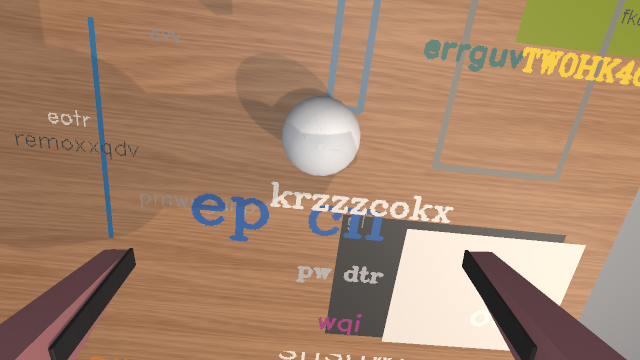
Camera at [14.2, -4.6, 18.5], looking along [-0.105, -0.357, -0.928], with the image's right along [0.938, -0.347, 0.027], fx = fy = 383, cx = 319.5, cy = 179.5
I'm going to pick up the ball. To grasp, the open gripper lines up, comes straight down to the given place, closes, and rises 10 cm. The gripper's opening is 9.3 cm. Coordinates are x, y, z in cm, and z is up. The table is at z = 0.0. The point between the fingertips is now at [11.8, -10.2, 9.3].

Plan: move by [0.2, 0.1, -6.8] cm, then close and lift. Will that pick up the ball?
No

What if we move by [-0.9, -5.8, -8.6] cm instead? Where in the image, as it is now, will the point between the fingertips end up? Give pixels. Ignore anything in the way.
[326, 259]

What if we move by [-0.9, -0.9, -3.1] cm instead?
[289, 237]

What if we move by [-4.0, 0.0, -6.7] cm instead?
[221, 202]

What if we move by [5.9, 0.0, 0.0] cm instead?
[505, 189]

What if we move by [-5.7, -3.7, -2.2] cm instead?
[199, 345]

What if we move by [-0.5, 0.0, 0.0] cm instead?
[285, 262]
